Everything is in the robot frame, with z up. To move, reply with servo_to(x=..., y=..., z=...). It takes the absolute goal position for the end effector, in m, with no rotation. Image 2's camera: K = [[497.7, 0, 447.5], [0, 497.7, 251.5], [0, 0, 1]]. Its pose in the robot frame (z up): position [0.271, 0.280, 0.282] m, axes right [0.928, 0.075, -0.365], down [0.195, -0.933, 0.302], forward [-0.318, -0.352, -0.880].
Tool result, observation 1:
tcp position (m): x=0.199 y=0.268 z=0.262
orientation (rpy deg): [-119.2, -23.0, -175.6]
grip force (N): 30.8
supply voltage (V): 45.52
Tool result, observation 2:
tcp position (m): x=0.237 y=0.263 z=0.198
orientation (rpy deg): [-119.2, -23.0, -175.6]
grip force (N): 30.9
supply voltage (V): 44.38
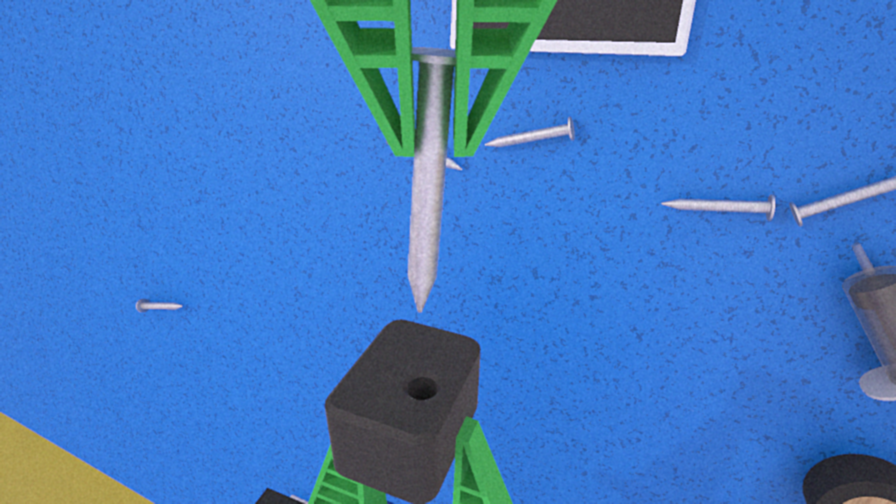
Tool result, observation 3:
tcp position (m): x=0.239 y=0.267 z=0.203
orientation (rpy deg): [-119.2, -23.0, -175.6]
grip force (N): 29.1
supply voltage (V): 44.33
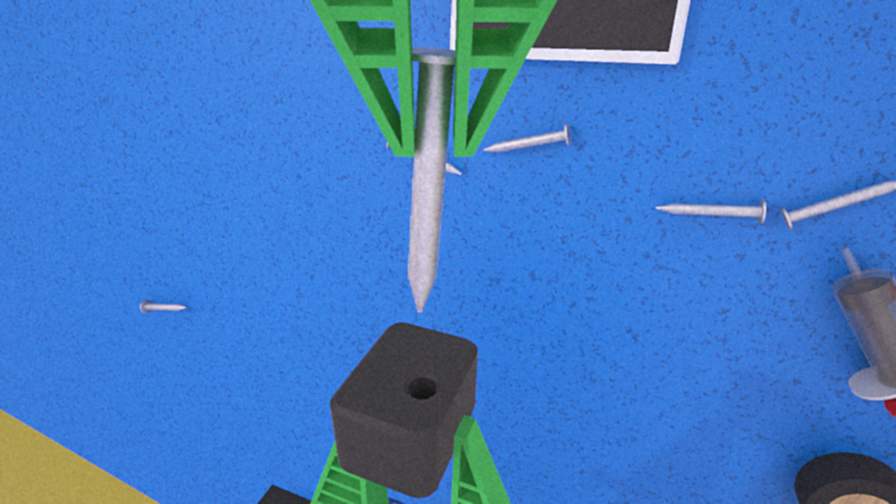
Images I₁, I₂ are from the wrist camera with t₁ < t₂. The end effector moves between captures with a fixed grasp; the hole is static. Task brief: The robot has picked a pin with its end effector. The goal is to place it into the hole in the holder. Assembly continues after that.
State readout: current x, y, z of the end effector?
x=0.239 y=0.267 z=0.203
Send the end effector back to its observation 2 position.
servo_to(x=0.237, y=0.263, z=0.198)
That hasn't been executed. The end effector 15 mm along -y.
servo_to(x=0.239, y=0.252, z=0.203)
